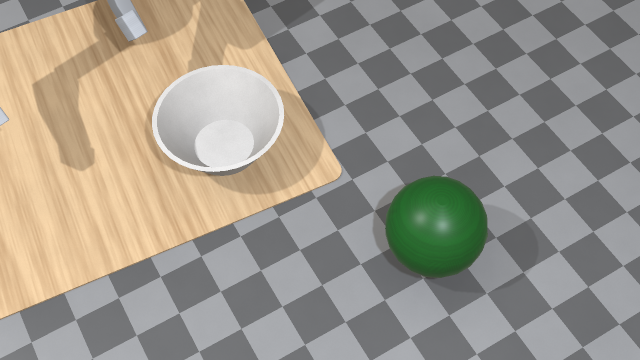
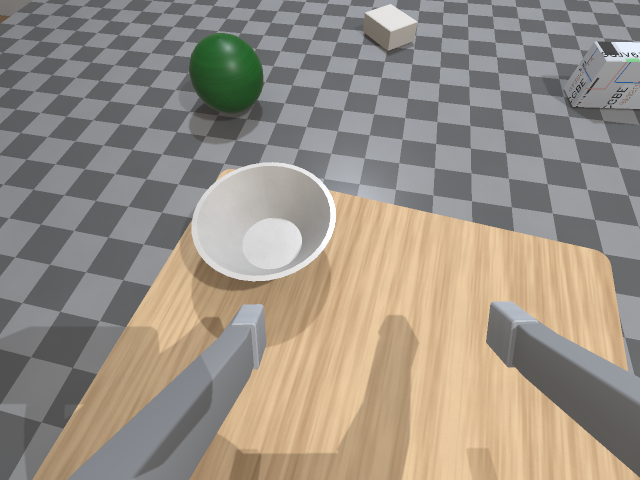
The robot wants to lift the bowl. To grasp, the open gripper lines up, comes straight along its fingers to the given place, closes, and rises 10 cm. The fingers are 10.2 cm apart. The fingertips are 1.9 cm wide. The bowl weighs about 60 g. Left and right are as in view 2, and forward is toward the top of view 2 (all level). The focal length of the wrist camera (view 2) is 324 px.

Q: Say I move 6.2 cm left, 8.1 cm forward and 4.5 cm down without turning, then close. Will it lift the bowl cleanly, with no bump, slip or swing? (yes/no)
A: yes

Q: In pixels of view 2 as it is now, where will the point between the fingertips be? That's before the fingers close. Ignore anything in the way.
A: [270, 229]

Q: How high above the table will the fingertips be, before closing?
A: 1.7 cm

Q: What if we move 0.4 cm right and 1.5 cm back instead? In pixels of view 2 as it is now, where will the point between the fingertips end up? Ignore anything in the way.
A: [388, 357]

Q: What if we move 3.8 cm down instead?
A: [367, 343]

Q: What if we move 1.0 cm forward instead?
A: [373, 303]

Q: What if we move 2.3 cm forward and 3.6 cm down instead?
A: [364, 303]
